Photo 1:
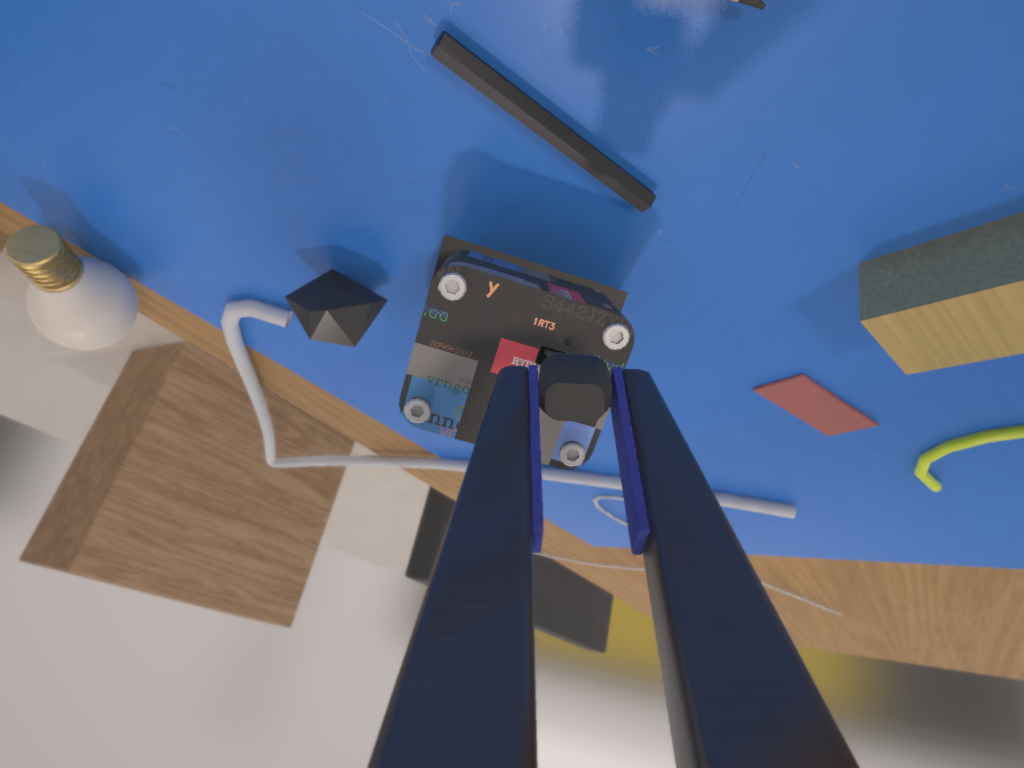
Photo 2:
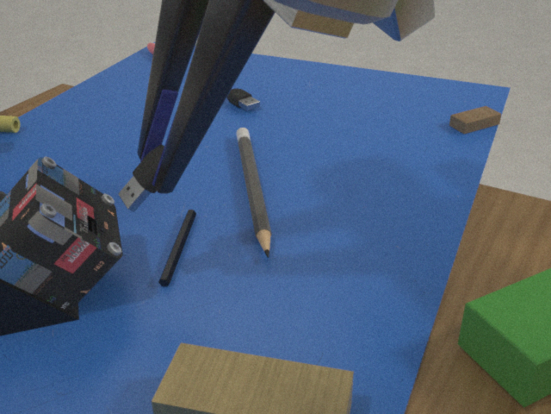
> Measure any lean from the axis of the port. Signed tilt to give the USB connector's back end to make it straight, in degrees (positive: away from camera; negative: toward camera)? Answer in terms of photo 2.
-5°

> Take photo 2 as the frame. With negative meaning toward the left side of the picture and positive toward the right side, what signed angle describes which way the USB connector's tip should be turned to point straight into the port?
-2°

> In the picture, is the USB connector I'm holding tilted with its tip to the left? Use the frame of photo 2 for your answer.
No

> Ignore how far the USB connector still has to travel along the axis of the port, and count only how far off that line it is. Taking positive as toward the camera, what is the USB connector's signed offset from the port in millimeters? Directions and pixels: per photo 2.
-2.2 mm

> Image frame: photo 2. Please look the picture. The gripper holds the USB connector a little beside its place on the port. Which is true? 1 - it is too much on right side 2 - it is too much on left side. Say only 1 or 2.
1

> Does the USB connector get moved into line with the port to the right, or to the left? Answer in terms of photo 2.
left
